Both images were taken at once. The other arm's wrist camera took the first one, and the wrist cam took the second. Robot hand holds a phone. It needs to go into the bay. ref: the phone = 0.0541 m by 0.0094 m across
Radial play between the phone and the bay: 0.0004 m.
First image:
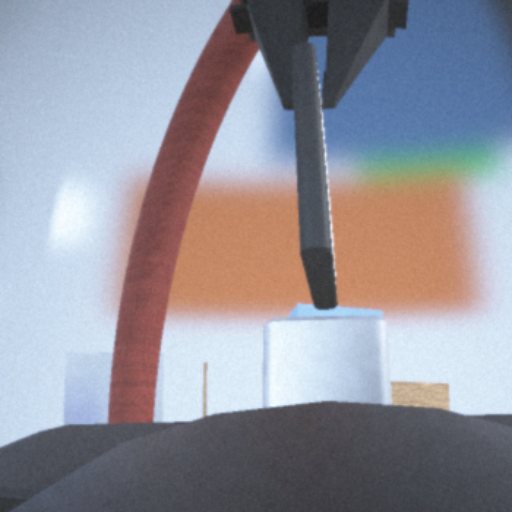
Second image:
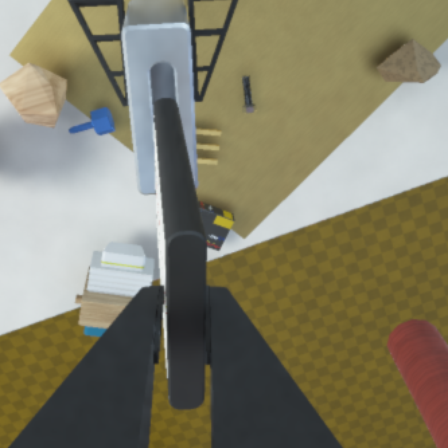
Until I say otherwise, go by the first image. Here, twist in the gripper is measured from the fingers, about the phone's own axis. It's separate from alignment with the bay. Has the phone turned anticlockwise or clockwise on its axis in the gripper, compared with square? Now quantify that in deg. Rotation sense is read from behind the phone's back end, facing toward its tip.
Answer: 0°

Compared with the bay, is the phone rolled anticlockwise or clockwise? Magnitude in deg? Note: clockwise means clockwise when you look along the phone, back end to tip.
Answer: Clockwise, 3°

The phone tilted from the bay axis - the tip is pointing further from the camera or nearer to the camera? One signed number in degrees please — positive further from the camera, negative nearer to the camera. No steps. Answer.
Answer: +2

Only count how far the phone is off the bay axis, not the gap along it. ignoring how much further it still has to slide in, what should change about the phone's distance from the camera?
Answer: make it closer

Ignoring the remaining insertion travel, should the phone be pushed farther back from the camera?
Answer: No.
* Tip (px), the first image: [321, 284]
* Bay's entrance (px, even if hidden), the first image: [322, 362]
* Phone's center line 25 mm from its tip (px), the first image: [317, 222]
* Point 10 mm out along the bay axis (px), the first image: [321, 331]
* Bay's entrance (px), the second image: [165, 126]
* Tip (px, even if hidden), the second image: [166, 164]
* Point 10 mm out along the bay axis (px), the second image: [166, 135]
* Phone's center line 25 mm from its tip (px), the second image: [170, 192]
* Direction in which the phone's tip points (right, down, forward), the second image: [-0.11, -0.44, 0.89]
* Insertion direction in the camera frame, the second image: [-0.07, -0.47, 0.88]
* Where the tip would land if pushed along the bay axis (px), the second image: [166, 136]
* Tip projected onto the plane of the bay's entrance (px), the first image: [323, 365]
